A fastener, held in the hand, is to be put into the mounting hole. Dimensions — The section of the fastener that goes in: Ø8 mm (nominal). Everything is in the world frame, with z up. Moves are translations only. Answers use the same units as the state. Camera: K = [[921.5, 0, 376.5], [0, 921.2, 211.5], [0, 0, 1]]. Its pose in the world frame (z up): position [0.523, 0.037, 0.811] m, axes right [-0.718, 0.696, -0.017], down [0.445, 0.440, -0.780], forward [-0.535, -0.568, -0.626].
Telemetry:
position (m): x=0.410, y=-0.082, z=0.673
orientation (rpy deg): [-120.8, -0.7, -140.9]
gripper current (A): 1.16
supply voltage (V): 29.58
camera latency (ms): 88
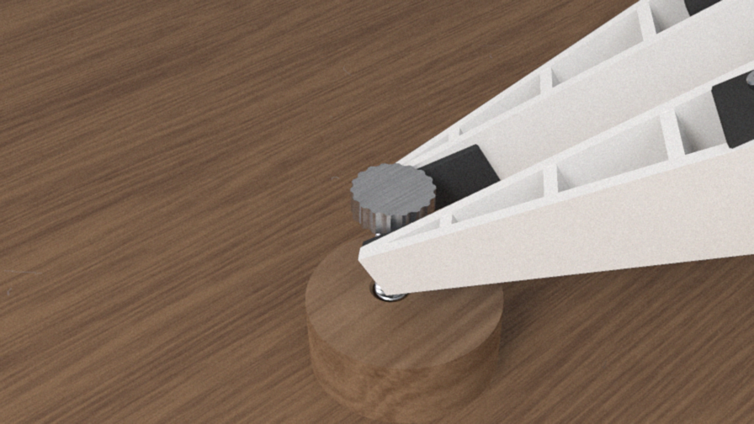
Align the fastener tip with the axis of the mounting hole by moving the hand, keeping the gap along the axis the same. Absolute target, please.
x=0.409, y=-0.083, z=0.673
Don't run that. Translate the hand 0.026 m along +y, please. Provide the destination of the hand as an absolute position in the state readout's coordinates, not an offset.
x=0.410, y=-0.056, z=0.673
